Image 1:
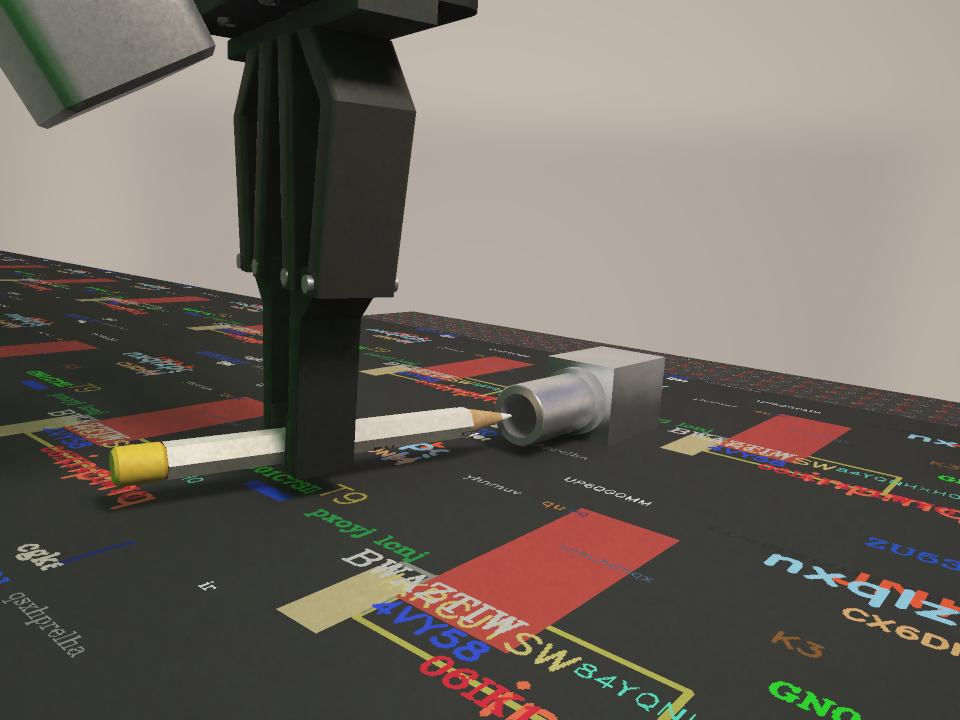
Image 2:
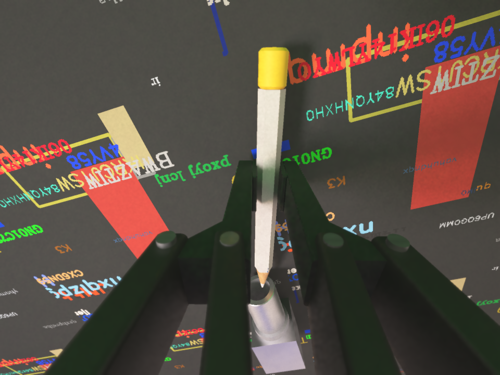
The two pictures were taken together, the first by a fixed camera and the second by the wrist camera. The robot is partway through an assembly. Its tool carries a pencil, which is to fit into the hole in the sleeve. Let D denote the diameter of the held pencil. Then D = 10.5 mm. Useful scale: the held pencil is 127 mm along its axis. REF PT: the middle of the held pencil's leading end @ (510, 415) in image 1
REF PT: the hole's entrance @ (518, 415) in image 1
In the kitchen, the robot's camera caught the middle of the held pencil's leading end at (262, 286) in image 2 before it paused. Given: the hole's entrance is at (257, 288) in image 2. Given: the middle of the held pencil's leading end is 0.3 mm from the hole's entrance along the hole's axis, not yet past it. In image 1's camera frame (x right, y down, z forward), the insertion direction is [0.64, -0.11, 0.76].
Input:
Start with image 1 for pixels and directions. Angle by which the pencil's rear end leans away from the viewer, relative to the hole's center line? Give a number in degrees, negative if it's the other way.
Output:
14.8
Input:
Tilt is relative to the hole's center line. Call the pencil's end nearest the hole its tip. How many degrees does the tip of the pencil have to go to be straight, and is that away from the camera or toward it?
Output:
14.8°, away from the camera
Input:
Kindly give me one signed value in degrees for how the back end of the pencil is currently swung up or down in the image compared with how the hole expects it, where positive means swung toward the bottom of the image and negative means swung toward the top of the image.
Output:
-6.0°
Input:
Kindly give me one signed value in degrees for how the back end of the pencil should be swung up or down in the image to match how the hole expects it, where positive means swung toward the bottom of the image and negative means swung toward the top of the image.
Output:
+6.0°
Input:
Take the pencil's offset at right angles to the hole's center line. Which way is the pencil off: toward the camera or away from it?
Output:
Away from the camera, 3.0 mm.
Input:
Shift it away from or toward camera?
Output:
Toward
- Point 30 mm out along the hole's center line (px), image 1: (461, 430)
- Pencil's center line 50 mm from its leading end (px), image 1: (382, 432)
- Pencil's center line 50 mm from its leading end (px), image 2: (265, 224)
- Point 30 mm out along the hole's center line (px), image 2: (244, 256)
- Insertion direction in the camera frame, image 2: [0.27, 0.83, 0.48]
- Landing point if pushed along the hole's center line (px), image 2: (262, 287)
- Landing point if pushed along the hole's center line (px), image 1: (511, 415)
